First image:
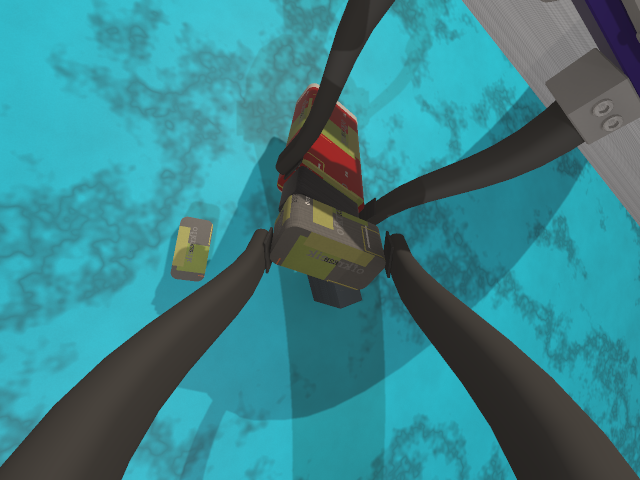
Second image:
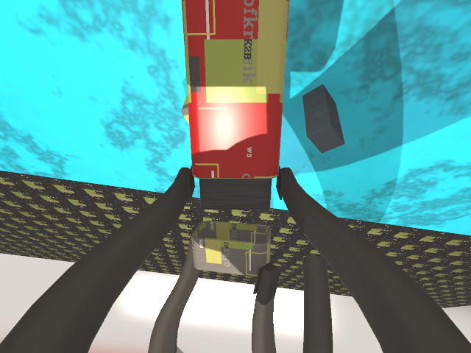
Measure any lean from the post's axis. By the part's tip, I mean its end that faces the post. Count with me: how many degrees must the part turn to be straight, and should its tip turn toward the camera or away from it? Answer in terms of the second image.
3 degrees, toward the camera.
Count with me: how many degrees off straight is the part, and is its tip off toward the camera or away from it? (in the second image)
3 degrees, away from the camera.
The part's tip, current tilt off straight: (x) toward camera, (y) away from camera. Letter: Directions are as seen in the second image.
y
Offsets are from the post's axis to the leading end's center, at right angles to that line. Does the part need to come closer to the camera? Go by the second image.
No.
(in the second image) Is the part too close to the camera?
Yes.
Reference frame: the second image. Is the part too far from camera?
No
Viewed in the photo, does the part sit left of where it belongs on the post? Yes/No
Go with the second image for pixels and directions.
Yes
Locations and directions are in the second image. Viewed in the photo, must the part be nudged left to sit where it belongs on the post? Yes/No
No
